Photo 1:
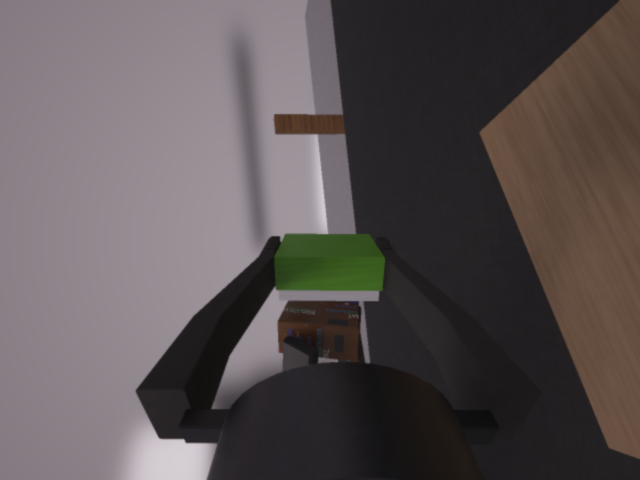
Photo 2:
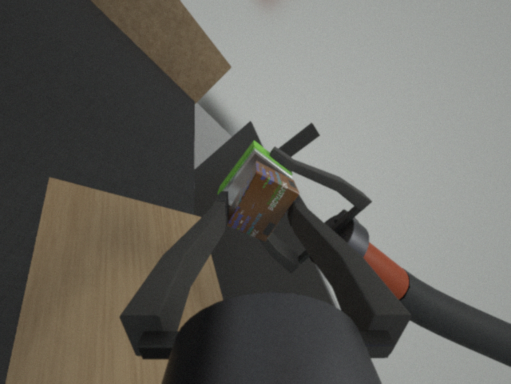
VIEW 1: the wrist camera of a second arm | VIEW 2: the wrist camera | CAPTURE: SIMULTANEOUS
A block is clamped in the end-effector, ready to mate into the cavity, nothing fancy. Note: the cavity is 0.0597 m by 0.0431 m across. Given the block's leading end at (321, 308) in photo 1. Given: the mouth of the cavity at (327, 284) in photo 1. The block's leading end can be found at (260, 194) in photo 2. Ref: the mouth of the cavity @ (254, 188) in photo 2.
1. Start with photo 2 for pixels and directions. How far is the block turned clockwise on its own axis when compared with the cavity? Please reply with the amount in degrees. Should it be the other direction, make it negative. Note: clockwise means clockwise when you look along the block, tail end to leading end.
-9
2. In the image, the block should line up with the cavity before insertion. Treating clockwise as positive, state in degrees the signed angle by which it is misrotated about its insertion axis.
-9°
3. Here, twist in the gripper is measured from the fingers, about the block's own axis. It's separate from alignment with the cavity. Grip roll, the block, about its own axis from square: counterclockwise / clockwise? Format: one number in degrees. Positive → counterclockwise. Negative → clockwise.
-27
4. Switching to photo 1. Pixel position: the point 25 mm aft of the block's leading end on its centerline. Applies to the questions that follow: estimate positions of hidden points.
(321, 336)
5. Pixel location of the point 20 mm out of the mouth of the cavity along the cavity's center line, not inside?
(327, 307)
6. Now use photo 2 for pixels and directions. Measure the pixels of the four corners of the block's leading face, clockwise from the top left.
(256, 161), (292, 180), (263, 223), (230, 208)
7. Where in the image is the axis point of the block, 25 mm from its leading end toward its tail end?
(261, 208)
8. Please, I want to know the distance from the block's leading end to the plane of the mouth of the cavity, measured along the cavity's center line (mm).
18.3 mm
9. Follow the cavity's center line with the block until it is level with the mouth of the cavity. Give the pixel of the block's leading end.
(259, 186)
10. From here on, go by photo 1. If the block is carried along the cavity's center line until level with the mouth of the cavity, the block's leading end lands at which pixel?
(321, 286)
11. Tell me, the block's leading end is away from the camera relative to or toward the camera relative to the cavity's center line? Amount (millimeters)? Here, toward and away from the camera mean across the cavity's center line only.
toward, 3.8 mm
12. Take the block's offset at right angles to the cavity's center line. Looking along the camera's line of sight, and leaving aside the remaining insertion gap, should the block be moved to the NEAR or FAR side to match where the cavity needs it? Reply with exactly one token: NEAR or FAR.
FAR
